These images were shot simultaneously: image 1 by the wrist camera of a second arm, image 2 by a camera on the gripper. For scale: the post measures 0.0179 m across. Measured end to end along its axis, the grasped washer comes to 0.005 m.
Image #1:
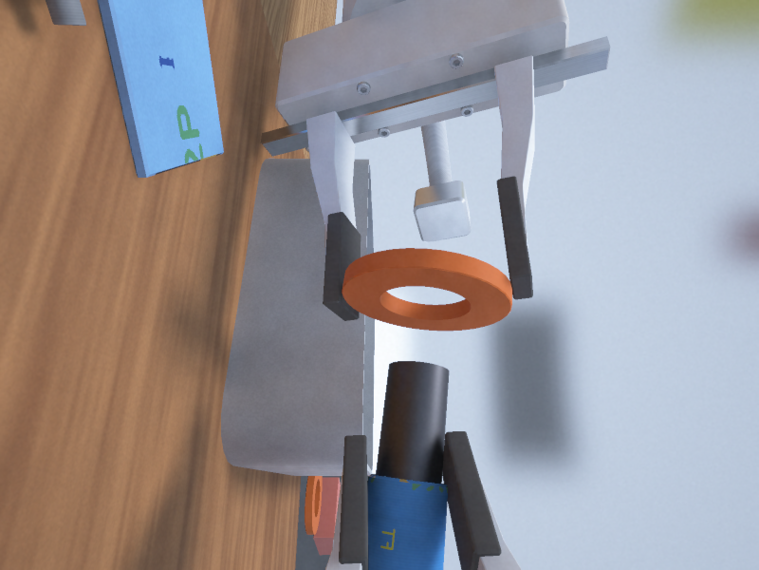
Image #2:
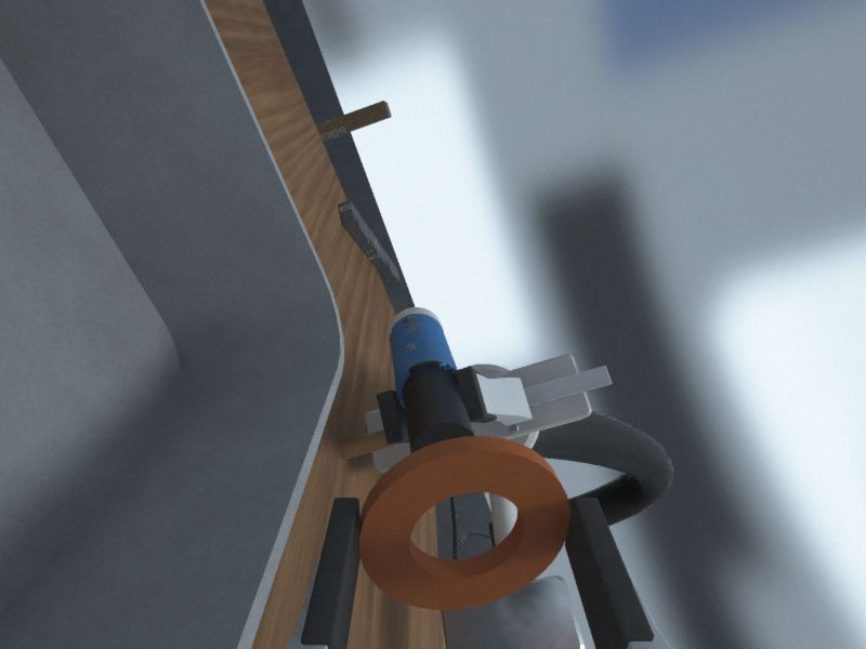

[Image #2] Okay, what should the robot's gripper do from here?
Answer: Move the grasped washer 7 mm nearer to the camera. Then slide it straight on.

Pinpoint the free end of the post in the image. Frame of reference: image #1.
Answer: (418, 368)

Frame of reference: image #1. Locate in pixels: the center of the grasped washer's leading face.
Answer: (424, 304)

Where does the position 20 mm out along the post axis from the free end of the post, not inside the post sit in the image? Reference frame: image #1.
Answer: (424, 305)

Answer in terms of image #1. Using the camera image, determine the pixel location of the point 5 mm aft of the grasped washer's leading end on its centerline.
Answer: (426, 289)

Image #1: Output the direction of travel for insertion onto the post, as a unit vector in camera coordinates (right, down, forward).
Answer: [-0.12, 0.92, -0.38]

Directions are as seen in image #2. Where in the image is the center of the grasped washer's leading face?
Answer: (463, 519)

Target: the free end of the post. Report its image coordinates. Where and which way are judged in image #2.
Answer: (444, 450)

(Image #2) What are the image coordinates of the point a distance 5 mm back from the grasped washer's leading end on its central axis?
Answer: (467, 536)

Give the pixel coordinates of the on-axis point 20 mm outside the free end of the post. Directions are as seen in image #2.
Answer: (458, 506)

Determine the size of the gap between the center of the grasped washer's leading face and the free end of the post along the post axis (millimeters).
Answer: 17 mm

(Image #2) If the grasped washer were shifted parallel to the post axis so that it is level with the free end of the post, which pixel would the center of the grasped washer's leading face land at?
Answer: (451, 470)

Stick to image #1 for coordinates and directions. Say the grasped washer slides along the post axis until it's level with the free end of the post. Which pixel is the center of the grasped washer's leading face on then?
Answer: (419, 363)
